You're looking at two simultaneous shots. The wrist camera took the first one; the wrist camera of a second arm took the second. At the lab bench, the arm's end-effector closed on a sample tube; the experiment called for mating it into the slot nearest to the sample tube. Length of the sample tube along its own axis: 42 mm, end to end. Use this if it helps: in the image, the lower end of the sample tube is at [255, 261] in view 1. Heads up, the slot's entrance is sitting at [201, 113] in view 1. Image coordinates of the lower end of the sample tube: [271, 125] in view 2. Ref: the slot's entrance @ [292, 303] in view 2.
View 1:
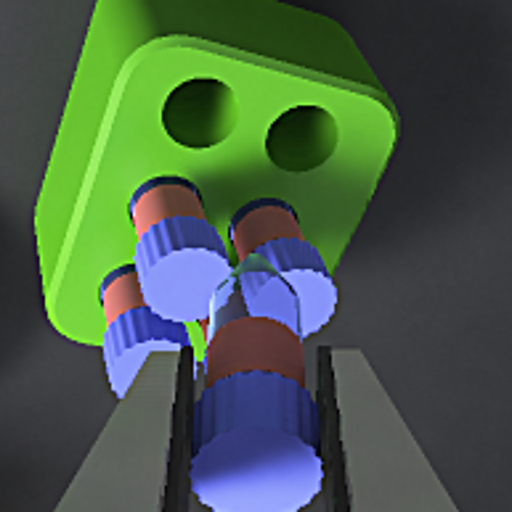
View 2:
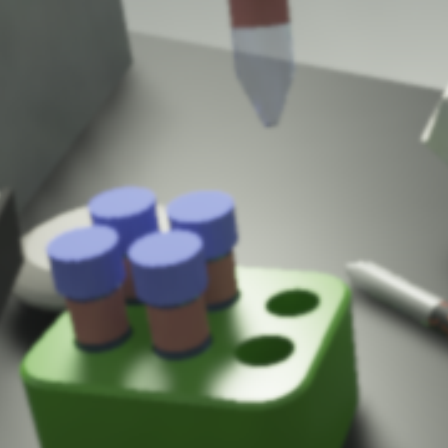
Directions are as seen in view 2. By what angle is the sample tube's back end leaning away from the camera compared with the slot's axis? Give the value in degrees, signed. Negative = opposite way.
12

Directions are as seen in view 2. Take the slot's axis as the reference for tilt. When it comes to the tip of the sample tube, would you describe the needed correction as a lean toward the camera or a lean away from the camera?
Away

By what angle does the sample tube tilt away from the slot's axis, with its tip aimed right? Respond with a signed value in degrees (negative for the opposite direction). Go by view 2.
-1
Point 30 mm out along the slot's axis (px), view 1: [237, 209]
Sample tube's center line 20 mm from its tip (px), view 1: [255, 351]
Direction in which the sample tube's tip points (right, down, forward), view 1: [-0.03, -0.66, 0.75]
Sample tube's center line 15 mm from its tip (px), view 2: [263, 53]
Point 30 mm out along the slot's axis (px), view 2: [278, 184]
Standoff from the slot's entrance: 44 mm
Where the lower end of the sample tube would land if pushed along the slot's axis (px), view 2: [292, 302]
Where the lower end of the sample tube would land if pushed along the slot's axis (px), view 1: [199, 114]

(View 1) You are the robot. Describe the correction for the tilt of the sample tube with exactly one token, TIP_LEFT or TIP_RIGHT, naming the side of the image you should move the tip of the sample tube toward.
TIP_LEFT

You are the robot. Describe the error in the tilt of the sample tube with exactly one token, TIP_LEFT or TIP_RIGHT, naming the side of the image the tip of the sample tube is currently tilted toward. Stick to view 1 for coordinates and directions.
TIP_RIGHT
